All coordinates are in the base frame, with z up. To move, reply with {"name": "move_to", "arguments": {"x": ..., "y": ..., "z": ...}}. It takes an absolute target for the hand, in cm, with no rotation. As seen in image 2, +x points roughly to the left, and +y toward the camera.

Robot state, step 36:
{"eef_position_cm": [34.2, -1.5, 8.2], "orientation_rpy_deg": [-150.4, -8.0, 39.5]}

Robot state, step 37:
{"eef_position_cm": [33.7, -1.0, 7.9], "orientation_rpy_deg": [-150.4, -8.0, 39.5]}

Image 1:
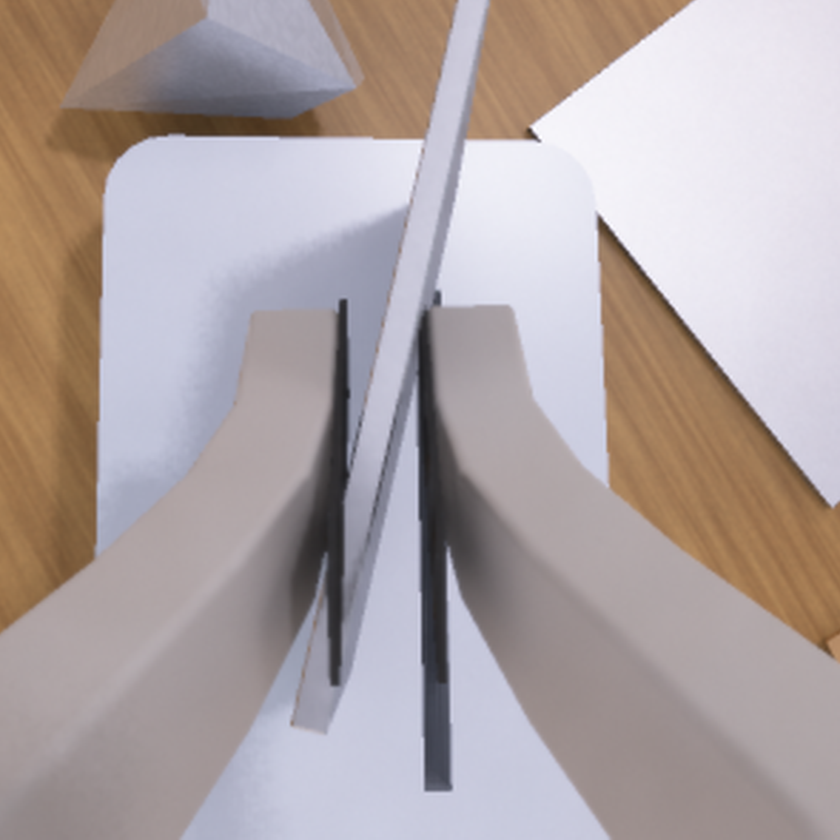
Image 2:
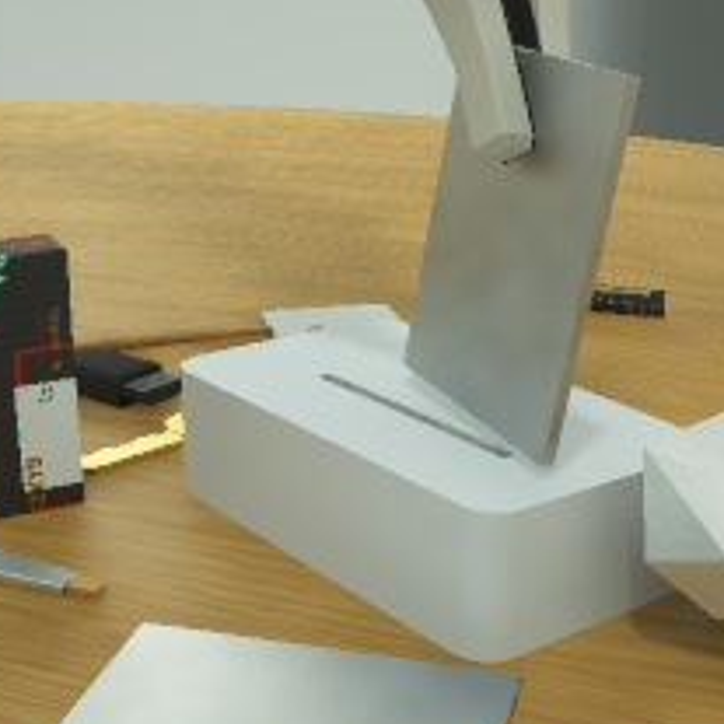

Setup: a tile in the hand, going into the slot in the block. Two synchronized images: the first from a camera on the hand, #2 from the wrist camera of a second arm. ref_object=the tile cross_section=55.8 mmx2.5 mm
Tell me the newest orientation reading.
[-150.4, -8.0, 39.5]
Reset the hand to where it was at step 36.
{"name": "move_to", "arguments": {"x": 34.2, "y": -1.5, "z": 8.2}}
